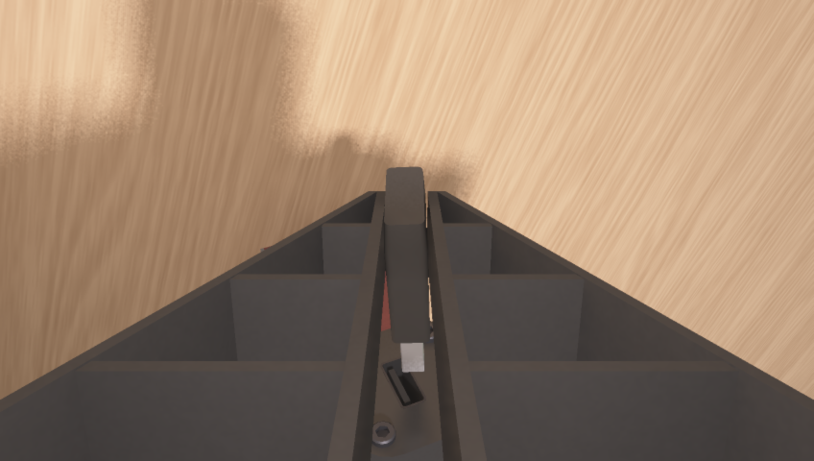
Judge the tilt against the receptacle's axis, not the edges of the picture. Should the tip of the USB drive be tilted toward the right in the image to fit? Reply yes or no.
no
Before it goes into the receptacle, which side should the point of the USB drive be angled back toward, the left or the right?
It should be angled back toward the left.
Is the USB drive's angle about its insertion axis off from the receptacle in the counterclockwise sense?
No.
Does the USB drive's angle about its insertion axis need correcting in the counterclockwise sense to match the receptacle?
Yes.
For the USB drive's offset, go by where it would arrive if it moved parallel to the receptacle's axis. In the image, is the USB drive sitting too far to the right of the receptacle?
Yes
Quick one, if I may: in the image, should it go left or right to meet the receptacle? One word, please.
left
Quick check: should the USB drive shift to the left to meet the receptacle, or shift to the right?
It should shift to the left.
